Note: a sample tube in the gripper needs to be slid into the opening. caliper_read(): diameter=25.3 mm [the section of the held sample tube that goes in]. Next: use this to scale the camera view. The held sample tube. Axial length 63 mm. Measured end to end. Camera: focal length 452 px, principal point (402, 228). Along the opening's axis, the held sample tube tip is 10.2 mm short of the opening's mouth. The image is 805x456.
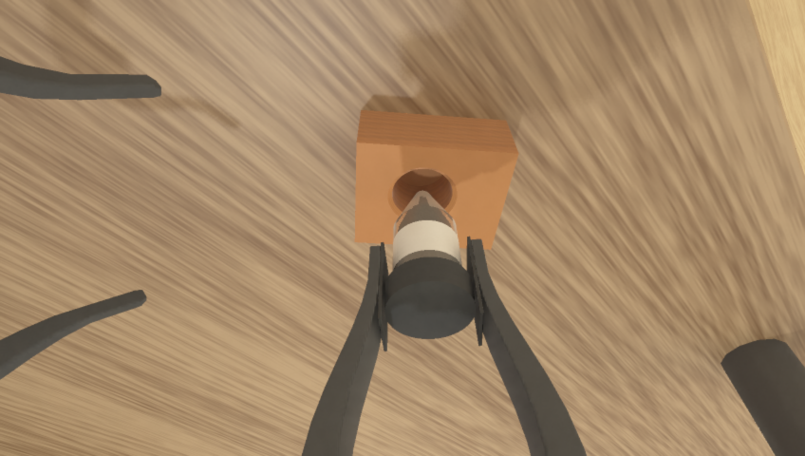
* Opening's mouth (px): (422, 196)
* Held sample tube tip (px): (422, 196)
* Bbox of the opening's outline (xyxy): [392, 171, 452, 219]
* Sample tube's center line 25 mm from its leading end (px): (424, 234)
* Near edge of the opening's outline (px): (420, 171)
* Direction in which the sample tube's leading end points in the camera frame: [-0.01, -0.66, 0.75]
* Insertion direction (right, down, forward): [-0.01, -0.66, 0.75]
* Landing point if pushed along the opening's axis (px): (421, 182)
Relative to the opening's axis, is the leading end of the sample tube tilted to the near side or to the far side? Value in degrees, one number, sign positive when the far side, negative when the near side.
0
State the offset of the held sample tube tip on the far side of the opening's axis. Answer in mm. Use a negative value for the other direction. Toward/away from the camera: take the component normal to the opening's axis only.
-7.9
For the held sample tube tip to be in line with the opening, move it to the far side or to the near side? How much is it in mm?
Far side, 7.9 mm
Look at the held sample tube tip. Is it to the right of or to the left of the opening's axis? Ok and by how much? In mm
0.0 mm
